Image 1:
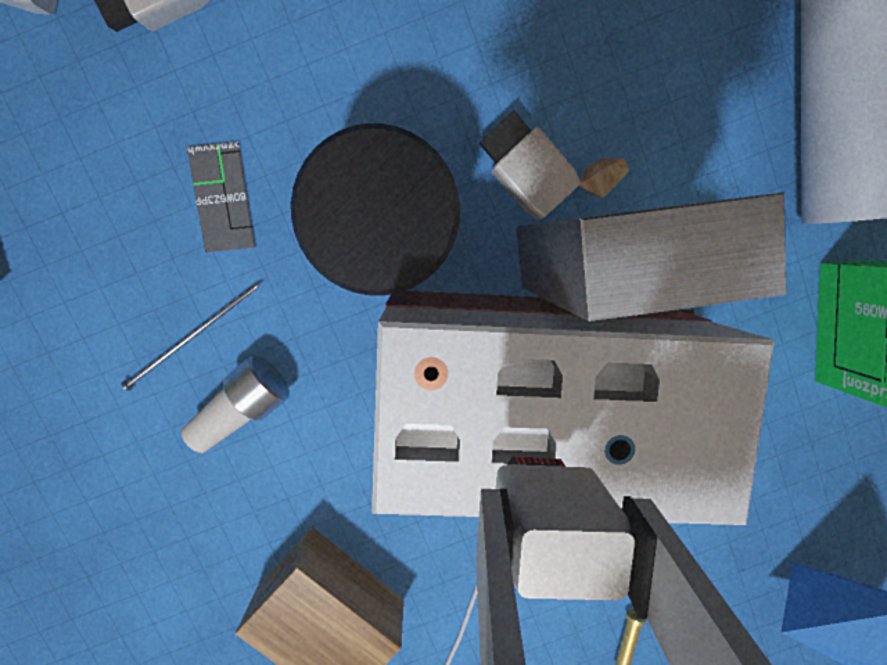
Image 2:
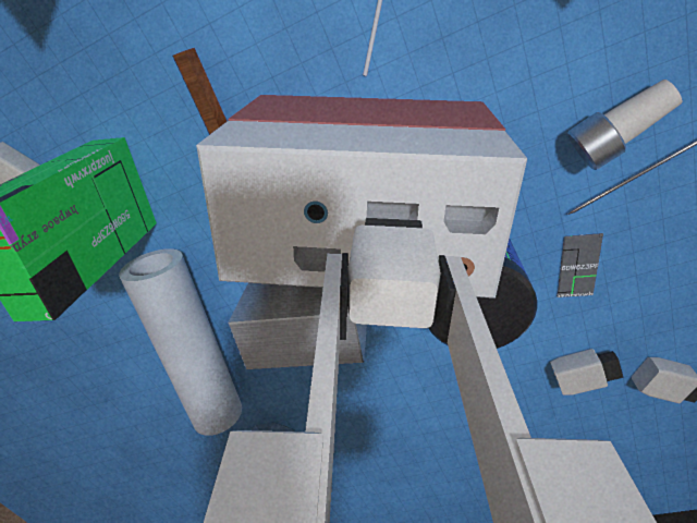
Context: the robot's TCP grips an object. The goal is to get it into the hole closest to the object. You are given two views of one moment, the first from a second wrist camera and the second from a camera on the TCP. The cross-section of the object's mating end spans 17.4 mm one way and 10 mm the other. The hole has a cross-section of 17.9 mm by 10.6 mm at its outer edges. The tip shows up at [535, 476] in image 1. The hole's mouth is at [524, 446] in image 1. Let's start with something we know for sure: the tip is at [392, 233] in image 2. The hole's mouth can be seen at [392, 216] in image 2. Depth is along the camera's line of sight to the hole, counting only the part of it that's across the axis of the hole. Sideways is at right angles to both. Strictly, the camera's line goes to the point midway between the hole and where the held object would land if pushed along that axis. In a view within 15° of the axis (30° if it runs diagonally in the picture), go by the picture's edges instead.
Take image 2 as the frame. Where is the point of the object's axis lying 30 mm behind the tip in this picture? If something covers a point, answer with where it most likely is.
[392, 285]
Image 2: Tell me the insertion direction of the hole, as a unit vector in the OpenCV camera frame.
[0.09, -0.52, 0.85]
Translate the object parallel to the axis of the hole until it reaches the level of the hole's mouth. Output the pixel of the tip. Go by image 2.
[392, 211]
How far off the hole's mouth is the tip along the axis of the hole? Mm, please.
15.9 mm
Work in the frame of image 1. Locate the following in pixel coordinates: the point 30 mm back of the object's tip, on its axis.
[565, 541]
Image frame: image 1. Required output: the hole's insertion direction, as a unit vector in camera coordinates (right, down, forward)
[-0.04, -0.17, 0.99]
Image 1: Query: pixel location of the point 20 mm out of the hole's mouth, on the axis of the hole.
[539, 476]
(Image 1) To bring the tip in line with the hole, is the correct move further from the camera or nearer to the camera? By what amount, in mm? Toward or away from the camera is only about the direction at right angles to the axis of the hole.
Nearer, 1.4 mm
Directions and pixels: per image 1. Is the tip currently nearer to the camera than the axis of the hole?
No
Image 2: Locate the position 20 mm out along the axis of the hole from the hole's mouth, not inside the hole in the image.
[391, 243]
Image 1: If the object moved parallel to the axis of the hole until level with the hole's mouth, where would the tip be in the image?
[523, 452]
